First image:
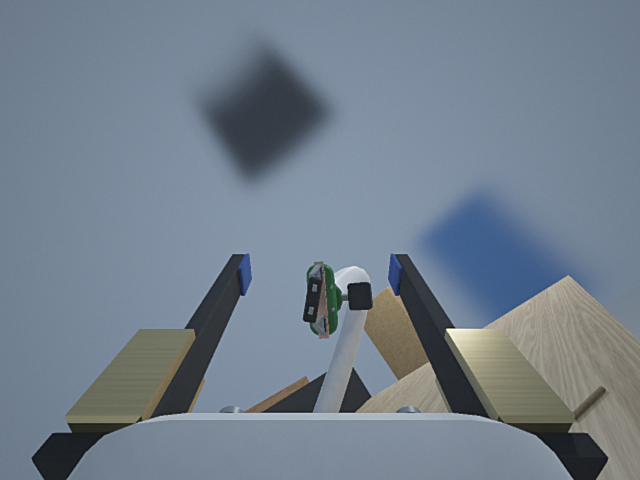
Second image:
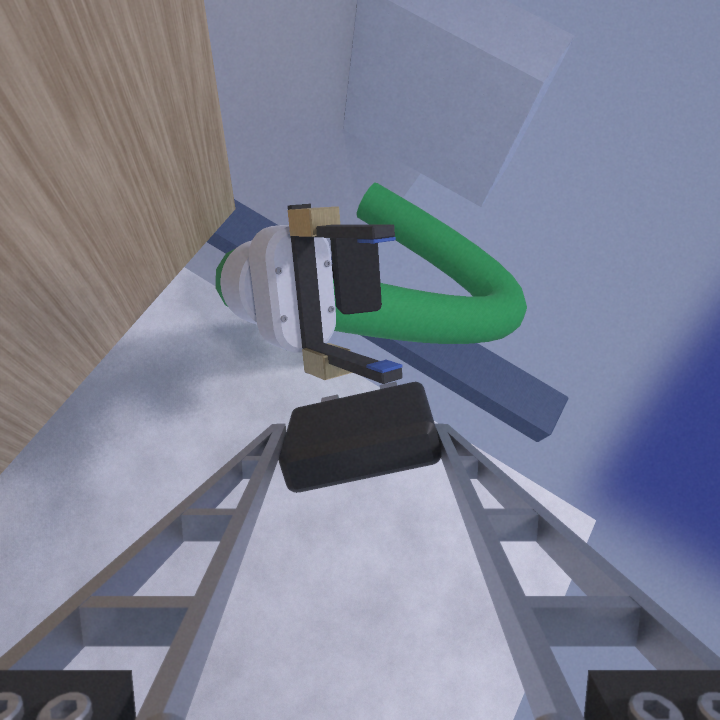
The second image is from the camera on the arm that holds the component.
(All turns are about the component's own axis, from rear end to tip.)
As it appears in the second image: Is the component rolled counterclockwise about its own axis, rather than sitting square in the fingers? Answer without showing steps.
yes
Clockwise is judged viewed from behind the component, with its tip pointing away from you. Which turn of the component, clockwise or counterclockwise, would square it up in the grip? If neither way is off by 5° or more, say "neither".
clockwise
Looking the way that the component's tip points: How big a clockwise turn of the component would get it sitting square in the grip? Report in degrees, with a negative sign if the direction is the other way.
13
